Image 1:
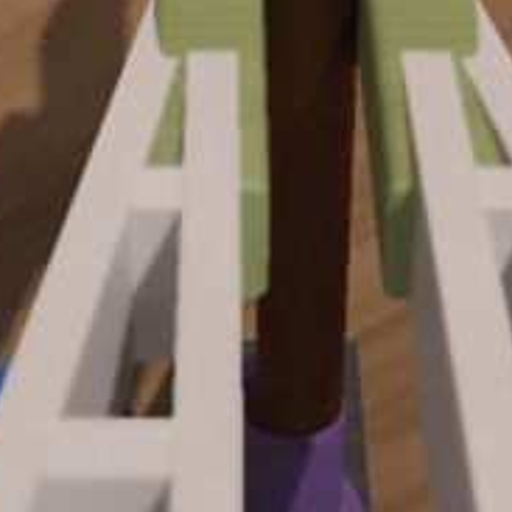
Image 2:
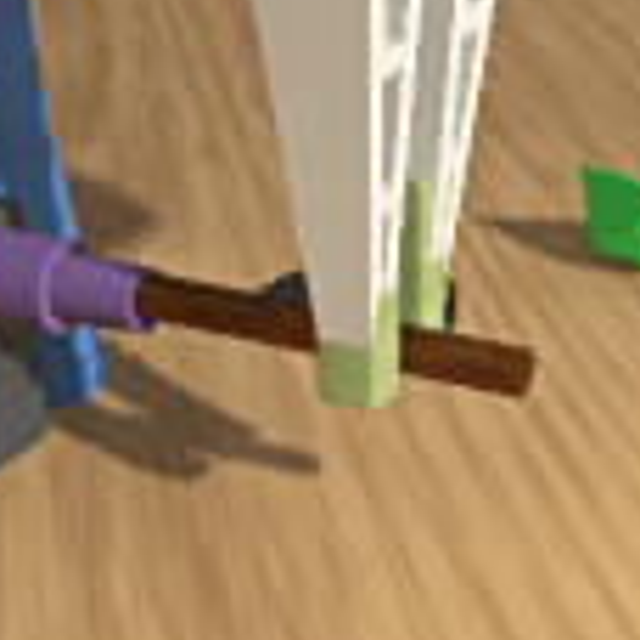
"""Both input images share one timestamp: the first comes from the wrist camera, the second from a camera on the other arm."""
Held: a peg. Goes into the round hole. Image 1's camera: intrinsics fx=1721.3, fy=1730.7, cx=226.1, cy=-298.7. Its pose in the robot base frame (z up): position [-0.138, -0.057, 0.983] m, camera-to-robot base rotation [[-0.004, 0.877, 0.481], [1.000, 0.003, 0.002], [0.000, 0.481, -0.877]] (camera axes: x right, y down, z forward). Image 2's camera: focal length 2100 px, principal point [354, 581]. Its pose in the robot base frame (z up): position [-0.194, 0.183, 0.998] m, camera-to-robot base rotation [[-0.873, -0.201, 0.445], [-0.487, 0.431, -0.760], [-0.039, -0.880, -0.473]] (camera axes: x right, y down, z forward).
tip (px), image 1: [299, 400]
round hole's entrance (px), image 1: [283, 399]
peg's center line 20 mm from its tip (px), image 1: [304, 204]
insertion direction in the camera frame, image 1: [0.00, 0.88, 0.48]
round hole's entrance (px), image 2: [147, 301]
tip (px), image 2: [151, 295]
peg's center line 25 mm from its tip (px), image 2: [301, 327]
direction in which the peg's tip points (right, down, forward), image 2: [-0.88, -0.23, 0.43]
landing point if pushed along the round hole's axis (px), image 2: [141, 294]
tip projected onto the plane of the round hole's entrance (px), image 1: [298, 415]
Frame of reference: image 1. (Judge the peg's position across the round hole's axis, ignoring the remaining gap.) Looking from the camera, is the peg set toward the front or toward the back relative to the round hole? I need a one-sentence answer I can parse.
It is set toward the front.
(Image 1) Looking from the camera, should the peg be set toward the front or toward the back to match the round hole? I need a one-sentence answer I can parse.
It should be set toward the back.
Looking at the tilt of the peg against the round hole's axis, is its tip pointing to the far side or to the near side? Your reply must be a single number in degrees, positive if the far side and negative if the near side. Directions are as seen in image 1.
-2
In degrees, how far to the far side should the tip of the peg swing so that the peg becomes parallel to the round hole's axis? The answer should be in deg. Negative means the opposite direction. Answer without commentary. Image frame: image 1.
+2
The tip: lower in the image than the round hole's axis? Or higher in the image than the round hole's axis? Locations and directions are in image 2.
higher
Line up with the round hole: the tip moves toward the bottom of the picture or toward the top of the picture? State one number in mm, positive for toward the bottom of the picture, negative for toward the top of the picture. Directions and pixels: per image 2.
+0.8
